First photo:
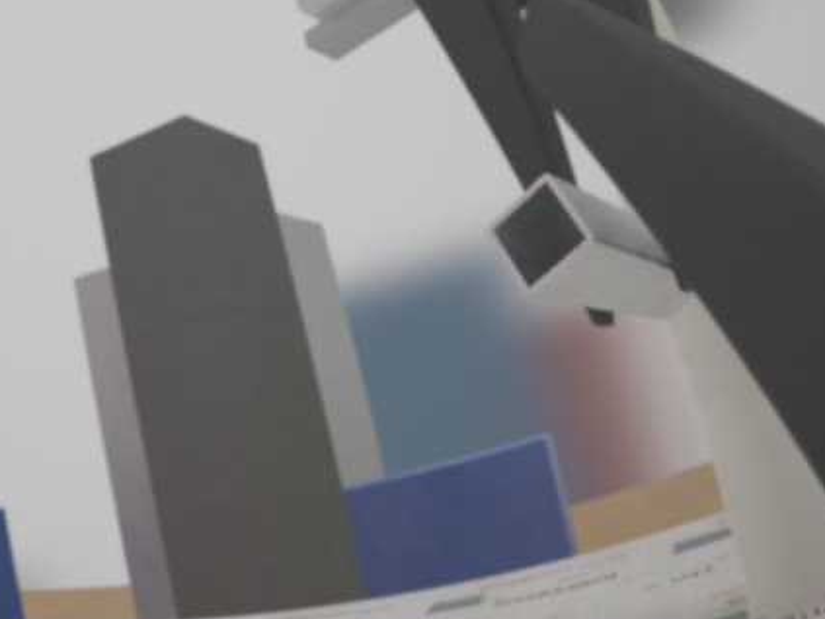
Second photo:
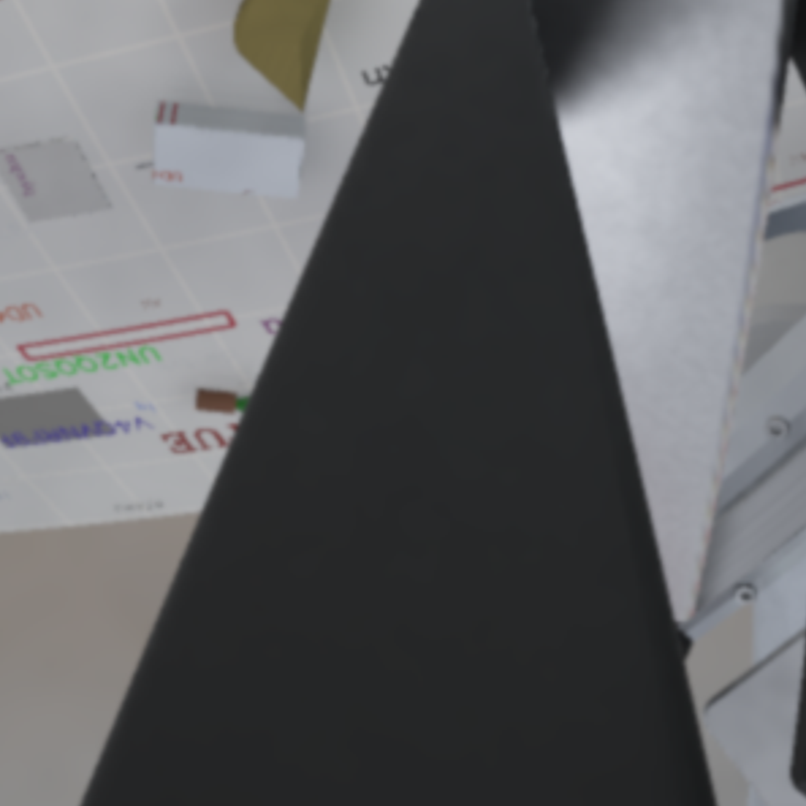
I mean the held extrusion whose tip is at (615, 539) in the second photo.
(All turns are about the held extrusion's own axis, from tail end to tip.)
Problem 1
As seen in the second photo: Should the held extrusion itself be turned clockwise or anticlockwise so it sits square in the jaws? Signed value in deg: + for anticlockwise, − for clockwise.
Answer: 18
